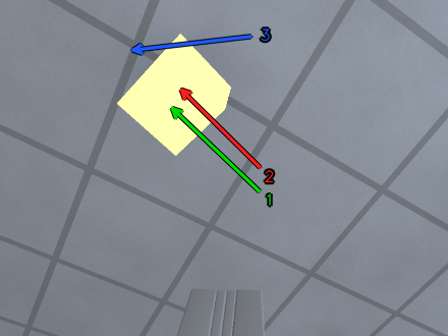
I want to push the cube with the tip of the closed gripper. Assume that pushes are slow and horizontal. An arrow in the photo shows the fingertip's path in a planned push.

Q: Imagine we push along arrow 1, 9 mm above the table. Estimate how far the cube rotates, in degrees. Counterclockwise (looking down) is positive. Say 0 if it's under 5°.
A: -44
